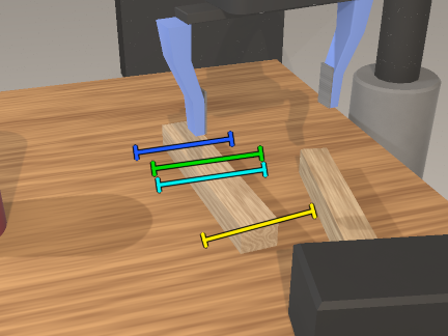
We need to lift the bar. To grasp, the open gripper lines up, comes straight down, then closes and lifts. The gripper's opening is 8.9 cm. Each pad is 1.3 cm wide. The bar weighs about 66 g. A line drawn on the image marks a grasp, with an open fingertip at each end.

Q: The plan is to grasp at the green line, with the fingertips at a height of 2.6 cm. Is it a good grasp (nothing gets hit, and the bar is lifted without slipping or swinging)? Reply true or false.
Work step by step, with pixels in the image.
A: Open fingertips: (153, 168) and (261, 153)
Way in: clear.
Between the pads: nothing. They close 0.4 cm short of it.
Answer: false
